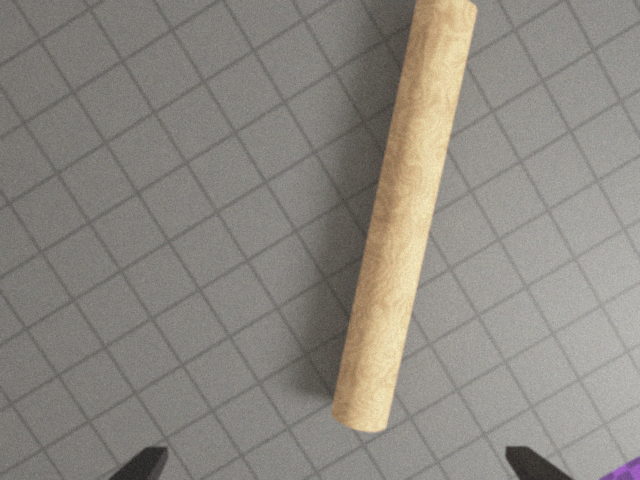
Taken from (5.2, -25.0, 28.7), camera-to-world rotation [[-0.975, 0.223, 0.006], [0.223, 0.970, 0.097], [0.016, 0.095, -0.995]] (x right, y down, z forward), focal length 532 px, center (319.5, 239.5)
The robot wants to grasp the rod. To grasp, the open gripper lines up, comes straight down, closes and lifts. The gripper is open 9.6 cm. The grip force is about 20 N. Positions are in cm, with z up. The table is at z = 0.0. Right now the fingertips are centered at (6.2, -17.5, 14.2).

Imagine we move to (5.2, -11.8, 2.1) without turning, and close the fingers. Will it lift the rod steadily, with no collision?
No.

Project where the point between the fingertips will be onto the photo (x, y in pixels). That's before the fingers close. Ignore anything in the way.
(368, 435)
